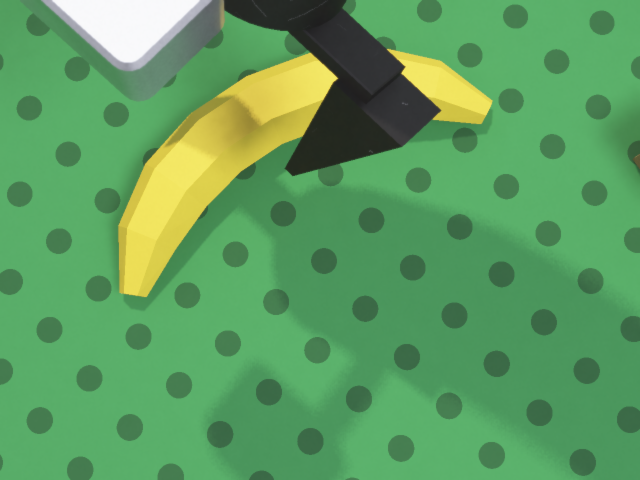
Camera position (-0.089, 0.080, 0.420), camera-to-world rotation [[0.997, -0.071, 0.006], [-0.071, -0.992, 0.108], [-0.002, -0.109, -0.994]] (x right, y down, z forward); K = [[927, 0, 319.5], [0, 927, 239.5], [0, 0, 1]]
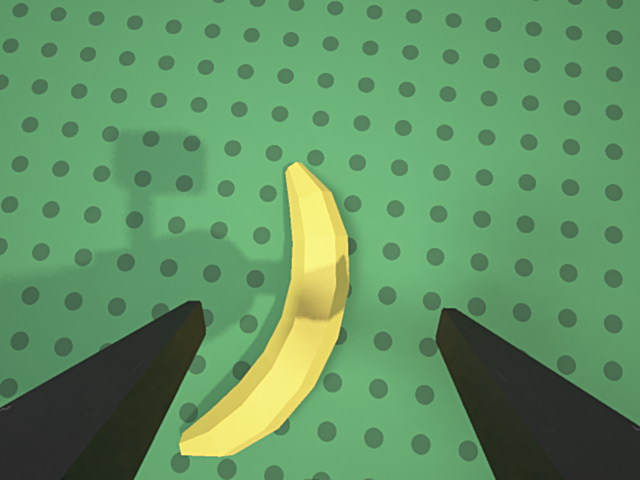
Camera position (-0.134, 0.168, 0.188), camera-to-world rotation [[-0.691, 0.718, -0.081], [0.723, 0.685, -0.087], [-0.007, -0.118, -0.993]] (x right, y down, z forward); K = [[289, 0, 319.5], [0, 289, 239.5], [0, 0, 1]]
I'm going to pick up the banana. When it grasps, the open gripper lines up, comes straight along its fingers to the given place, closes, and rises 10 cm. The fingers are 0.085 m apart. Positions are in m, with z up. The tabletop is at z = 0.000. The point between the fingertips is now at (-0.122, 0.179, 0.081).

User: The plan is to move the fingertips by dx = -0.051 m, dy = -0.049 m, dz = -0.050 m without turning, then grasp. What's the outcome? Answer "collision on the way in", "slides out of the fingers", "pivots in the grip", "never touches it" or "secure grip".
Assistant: never touches it

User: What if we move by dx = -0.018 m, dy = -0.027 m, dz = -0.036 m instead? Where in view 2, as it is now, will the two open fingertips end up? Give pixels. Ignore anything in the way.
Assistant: (223, 241) and (393, 246)

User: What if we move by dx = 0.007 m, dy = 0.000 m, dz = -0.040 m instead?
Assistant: (226, 315) and (397, 320)

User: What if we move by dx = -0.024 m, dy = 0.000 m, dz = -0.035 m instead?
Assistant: (267, 270) and (441, 275)

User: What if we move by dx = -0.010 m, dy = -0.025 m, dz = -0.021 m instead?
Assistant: (201, 252) and (391, 257)
